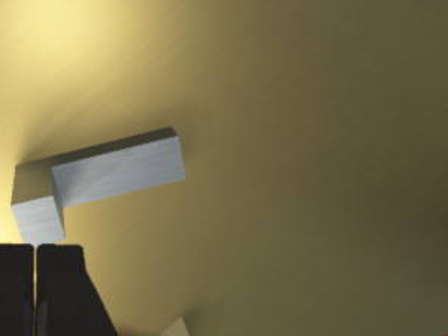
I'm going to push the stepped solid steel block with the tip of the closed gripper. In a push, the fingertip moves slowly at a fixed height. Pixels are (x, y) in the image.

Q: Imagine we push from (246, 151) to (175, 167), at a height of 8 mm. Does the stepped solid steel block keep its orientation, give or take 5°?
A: Yes
